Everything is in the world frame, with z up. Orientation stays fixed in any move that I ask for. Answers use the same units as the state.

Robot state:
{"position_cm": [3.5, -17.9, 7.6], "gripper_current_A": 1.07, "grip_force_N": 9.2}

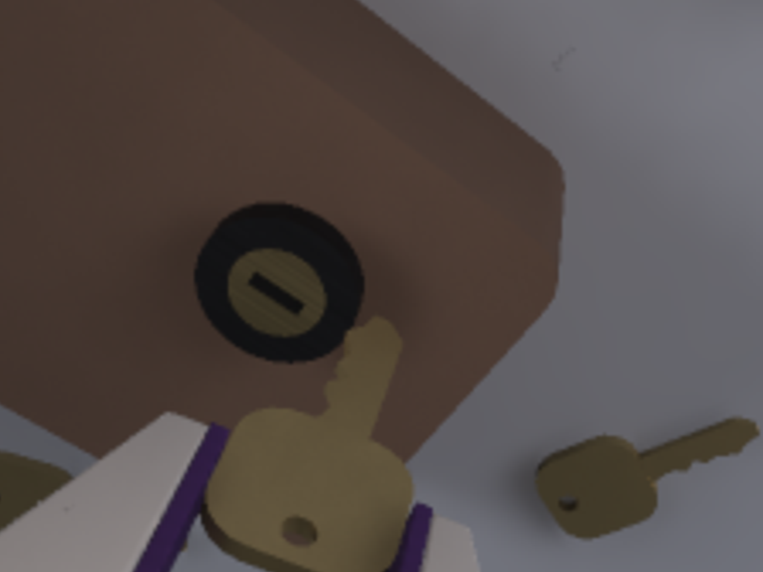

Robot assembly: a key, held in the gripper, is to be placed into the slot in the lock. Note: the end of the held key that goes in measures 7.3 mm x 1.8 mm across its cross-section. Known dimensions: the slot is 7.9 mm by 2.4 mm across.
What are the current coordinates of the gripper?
[3.5, -17.9, 7.6]
